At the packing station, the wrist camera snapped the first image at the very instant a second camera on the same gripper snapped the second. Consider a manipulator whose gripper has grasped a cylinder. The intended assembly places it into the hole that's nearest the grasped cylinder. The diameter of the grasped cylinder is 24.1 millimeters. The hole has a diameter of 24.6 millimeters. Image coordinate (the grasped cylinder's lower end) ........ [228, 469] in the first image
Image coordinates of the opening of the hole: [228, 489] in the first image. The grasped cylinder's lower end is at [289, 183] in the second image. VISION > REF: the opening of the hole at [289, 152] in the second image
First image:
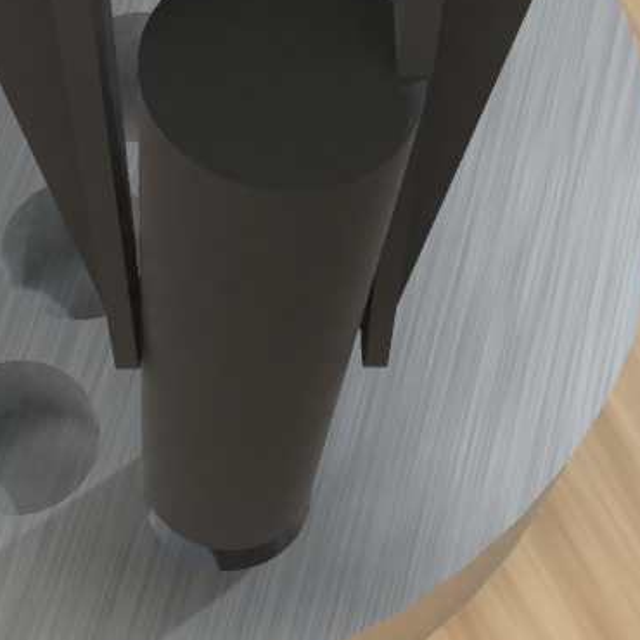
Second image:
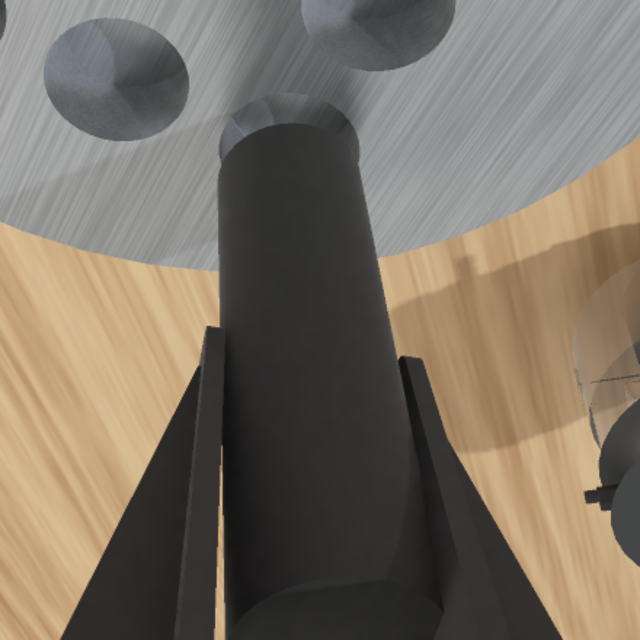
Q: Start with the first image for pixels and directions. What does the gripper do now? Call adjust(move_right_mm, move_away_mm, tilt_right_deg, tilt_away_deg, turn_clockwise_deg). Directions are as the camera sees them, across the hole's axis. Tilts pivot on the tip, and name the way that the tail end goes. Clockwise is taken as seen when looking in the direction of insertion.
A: adjust(-0.2, 0.0, -4, -3, 0)
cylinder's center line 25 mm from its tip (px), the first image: [238, 390]
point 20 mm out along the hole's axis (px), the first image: [225, 440]
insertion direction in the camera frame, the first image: [-0.02, 0.31, 0.95]
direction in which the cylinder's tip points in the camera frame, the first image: [-0.09, 0.36, 0.93]
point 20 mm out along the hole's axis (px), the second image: [286, 225]
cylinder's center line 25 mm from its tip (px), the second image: [299, 280]
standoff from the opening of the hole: 8.9 mm
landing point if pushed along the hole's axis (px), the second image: [290, 152]
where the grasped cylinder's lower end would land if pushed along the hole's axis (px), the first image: [229, 489]
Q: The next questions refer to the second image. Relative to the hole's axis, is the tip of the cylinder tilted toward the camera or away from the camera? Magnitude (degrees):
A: 2 degrees away
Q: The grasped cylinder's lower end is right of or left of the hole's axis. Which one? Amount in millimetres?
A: 0.1 mm right
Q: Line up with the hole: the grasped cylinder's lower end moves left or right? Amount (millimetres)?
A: 0.1 mm left
